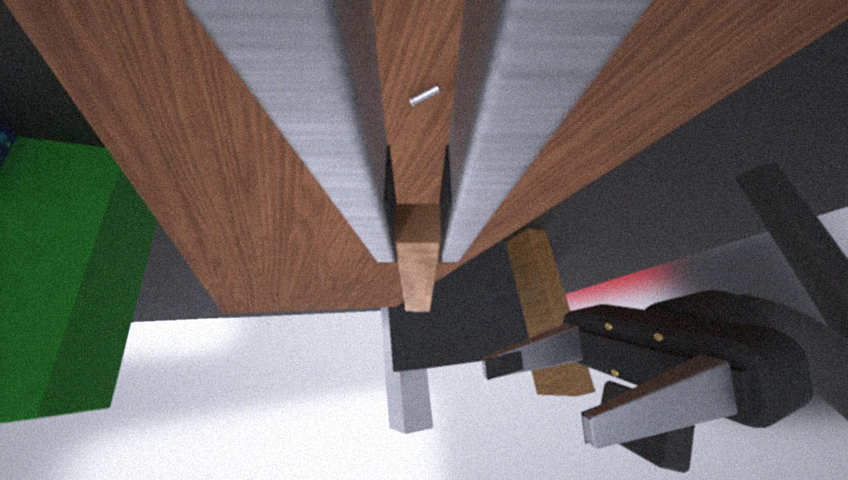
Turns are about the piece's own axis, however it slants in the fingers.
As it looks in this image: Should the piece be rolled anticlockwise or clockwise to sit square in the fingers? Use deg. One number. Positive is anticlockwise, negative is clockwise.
0
